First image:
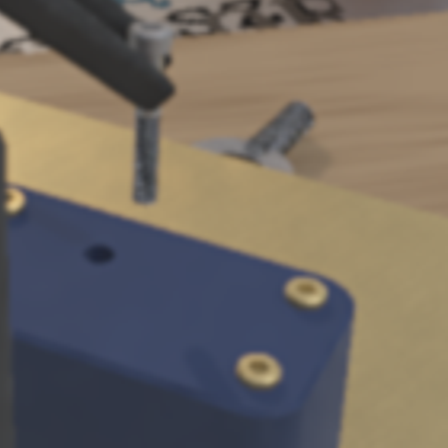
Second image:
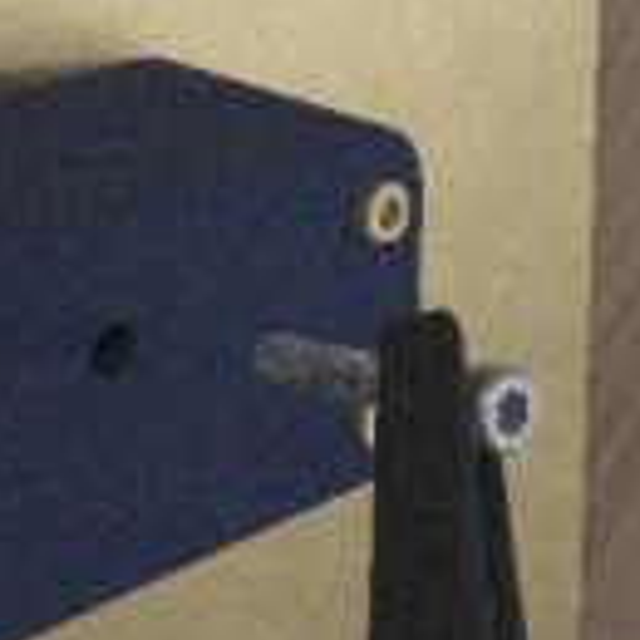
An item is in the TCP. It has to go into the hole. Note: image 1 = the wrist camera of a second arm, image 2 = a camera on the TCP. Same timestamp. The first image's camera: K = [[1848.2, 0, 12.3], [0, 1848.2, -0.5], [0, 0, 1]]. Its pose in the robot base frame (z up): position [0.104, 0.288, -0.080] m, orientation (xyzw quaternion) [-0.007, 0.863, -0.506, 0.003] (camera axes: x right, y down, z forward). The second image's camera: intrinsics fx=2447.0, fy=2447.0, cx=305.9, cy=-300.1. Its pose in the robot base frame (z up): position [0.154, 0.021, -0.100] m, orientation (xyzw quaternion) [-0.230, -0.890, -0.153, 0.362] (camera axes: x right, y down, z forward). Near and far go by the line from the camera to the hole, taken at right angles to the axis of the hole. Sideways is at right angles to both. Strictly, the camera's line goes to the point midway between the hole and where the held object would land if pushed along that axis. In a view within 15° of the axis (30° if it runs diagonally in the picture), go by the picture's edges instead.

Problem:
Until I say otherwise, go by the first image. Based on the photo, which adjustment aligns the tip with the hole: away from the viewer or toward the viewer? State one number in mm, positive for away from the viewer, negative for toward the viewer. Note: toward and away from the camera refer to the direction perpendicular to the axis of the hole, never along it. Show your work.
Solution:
The first image: tip at (144, 200), hole at (99, 254)
The second image: tip at (271, 357), hole at (114, 350)
Let g be the gap along the axis, d the offset away from the first image's camera, and s the offset to the right in the first image
s ≈ 4.9 mm
In the first image it looks 6.1 mm out along the axis: 0.8 g + 0.6 d - 0.01 s = 6.1
In the second image it looks 8.9 mm out along the axis: 0.72 g - 0.57 d + 0.39 s = 8.9
Solving: g = 8.7 mm, d = -1.3 mm
=> 1.3
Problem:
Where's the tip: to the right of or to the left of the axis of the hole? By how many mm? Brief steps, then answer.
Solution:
Tip at (144, 200), hole at (99, 254)
Gap along the axis ≈ 8.7 mm
Pushed straight in, it lands at (141, 263)
Its miss has a component of 42.9 px to the right
Scale that way ≈ 8.77 px/mm
Offset = 42.9 / 8.77 = 4.9 mm
=> right, 4.9 mm
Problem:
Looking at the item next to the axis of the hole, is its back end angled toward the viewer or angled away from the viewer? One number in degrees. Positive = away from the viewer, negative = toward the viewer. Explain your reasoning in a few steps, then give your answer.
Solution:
If it were straight, the item would be seen about 55° from end-on
It's seen about 65° from end-on
Its back end leans 65 - 55 = 10° away from the viewer, so its tip points toward the viewer
=> 10
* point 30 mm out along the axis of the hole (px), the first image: (106, 27)
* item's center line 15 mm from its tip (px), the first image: (149, 74)
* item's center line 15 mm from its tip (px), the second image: (442, 396)
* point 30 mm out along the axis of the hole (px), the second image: (486, 514)
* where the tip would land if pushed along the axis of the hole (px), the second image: (173, 317)
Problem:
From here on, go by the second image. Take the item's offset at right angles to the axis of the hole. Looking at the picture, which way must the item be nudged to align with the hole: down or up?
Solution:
Down
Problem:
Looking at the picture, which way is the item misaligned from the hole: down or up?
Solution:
Up
